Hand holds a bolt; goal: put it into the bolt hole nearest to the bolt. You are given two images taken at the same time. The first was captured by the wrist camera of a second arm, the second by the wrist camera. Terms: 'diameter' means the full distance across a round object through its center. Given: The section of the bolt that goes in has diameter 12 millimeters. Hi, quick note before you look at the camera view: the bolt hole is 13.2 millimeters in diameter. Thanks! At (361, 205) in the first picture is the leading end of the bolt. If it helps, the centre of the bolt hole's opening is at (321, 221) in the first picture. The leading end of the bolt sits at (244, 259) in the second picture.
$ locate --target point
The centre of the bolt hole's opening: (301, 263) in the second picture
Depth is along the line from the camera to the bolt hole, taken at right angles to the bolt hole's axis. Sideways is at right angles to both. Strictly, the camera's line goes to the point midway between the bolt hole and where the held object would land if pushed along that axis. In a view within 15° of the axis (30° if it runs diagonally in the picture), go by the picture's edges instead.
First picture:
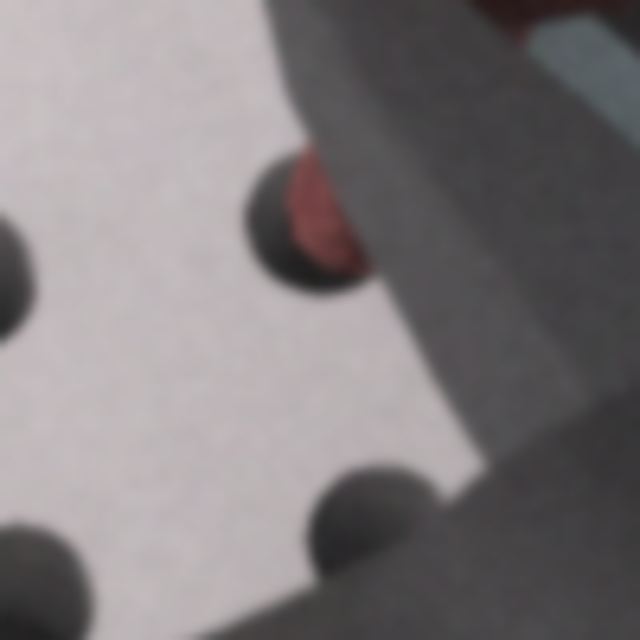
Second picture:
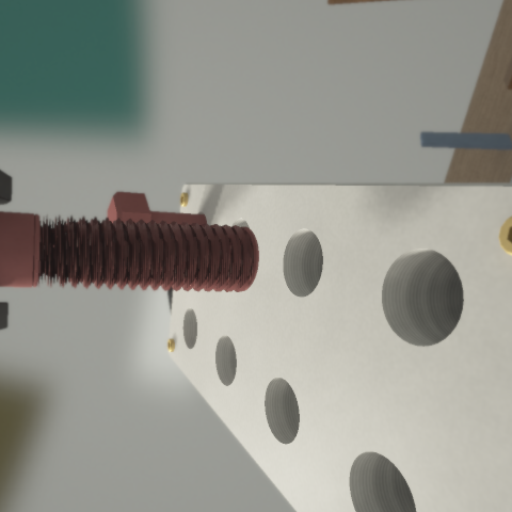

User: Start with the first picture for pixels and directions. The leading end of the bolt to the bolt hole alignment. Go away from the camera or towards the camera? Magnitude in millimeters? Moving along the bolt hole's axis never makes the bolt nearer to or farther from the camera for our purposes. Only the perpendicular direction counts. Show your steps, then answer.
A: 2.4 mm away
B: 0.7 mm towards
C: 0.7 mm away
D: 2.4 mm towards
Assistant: The first picture: tip at (361, 205), bolt hole at (321, 221)
The second picture: tip at (244, 259), bolt hole at (301, 263)
Let g be the gap along the axis, d the offset away from the first picture's camera, and s the offset to the right in the first picture
s ≈ 2.5 mm
In the first picture it looks 2.3 mm out along the axis: 0.33 g + 0.94 d - 0.01 s = 2.3
In the second picture it looks 9.7 mm out along the axis: 0.83 g + 0.42 d - 0.36 s = 9.7
Solving: g = 14.0 mm, d = -2.4 mm
So: A

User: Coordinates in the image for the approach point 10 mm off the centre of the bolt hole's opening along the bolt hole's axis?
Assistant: (337, 183)

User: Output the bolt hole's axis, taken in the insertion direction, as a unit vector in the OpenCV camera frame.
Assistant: [-0.02, 0.19, 0.98]

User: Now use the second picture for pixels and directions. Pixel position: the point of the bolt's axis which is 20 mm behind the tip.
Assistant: (134, 254)

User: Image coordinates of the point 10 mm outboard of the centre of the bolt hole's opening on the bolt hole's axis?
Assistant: (254, 261)

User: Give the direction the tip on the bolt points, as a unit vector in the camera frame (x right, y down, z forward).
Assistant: [0.97, 0.03, 0.26]

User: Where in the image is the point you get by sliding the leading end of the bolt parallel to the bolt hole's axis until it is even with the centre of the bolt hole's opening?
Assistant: (312, 262)

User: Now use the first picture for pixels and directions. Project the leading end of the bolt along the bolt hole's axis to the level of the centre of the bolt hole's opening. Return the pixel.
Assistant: (338, 258)

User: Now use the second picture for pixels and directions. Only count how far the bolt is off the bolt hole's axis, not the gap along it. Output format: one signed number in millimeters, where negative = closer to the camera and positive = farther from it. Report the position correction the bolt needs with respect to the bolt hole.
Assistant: 3.5

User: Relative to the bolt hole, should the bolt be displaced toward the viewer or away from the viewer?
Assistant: Away from the viewer

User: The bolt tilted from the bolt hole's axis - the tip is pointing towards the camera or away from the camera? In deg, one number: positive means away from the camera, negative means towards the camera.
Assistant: 0
